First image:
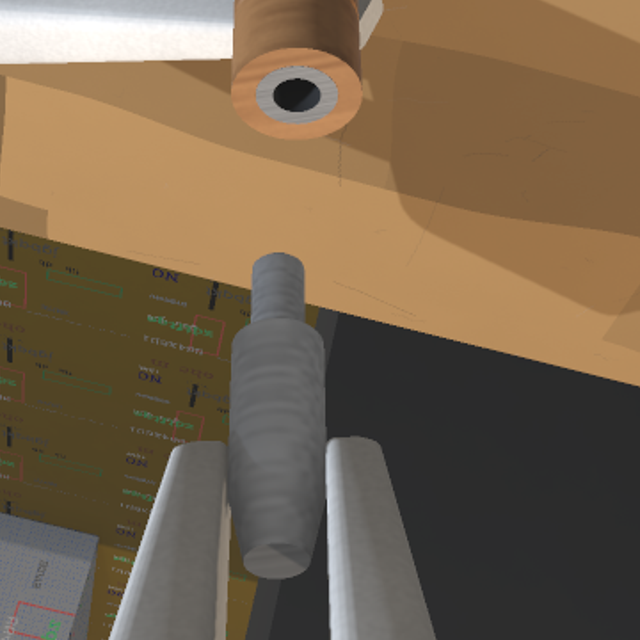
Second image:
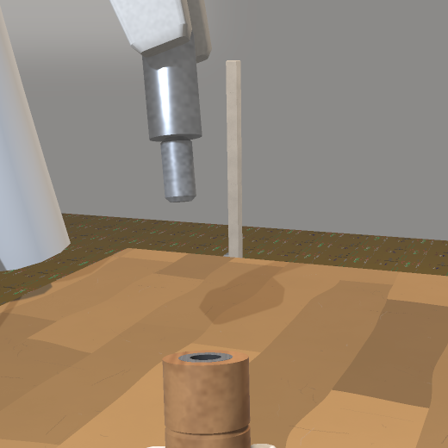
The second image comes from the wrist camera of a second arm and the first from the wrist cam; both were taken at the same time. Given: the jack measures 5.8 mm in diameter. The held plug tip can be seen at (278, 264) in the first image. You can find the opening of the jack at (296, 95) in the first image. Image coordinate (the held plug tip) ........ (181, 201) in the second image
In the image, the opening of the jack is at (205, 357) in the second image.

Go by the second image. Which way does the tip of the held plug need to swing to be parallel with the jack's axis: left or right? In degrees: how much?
Left, 3 degrees
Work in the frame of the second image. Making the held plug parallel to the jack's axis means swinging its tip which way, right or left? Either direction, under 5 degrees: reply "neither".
neither
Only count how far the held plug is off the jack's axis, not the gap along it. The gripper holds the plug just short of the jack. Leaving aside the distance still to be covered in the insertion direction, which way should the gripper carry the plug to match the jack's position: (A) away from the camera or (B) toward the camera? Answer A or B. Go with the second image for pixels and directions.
A
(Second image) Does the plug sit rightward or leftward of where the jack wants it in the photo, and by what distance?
Leftward, 4 mm
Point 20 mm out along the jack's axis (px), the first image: (297, 224)
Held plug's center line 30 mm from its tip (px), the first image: (277, 512)
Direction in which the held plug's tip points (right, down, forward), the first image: [-0.04, -0.69, 0.73]
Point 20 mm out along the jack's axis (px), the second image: (202, 246)
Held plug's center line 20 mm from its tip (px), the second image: (171, 85)
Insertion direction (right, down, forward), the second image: [0.02, 0.99, 0.11]
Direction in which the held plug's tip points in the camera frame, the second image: [0.08, 0.99, 0.10]
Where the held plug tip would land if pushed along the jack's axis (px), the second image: (185, 359)
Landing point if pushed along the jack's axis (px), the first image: (278, 76)
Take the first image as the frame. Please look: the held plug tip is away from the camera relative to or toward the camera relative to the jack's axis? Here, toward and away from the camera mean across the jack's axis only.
Toward
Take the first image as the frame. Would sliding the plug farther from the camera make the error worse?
No
